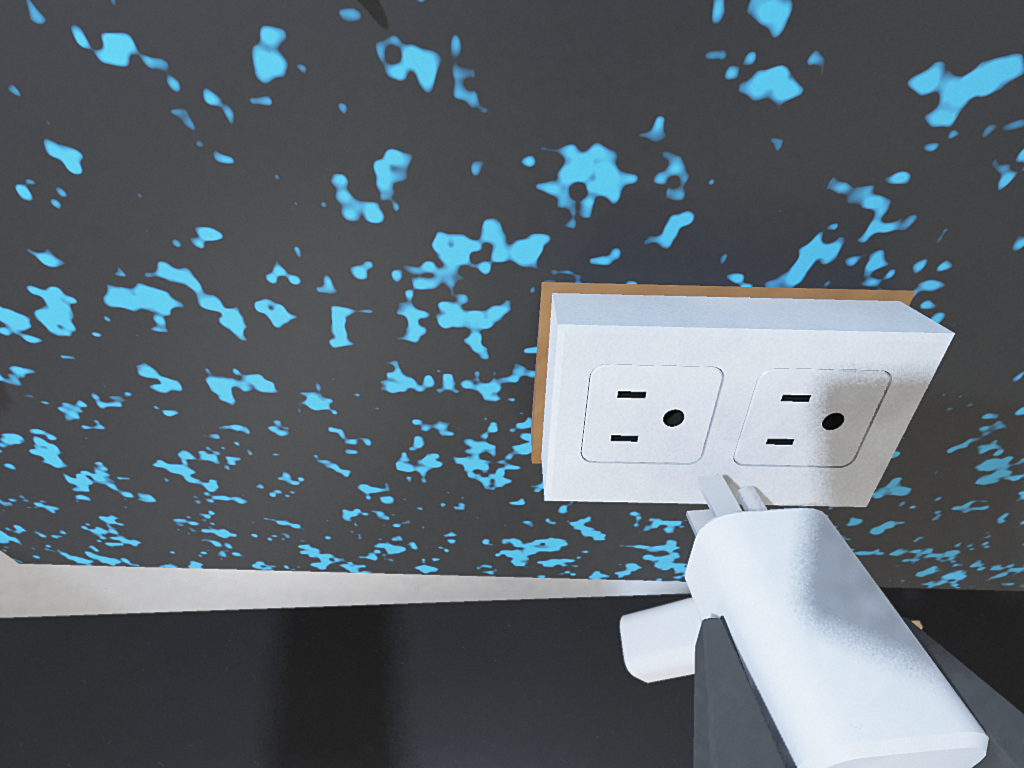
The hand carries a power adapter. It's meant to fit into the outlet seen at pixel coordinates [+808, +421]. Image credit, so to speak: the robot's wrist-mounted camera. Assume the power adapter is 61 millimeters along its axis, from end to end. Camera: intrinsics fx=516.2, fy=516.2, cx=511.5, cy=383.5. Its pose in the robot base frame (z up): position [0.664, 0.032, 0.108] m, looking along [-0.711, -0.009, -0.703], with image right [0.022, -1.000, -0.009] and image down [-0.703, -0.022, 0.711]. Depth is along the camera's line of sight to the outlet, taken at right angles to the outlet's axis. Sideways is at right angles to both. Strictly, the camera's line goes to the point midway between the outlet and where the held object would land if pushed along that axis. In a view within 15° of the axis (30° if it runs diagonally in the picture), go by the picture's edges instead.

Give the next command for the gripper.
Swing the power adapter's tail end 6.2° toward the camera, pivoting on its tip. Roll it 2.3° clockwise, as seen from its tail end. Move the power adapter 26 mm right and 5 mm toward the camera. Then slide it straight in.
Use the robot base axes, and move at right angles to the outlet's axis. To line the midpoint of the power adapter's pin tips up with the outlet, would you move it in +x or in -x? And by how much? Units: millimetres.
19 mm +x
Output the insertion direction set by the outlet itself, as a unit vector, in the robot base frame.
[-0.25, 0.00, -0.97]
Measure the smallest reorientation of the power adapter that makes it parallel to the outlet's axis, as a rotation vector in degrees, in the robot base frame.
[-5, 4, 1]
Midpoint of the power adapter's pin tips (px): [722, 492]
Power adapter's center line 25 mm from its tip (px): [769, 579]
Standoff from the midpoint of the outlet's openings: 4 mm
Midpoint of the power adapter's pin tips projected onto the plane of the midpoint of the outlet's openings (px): [717, 482]
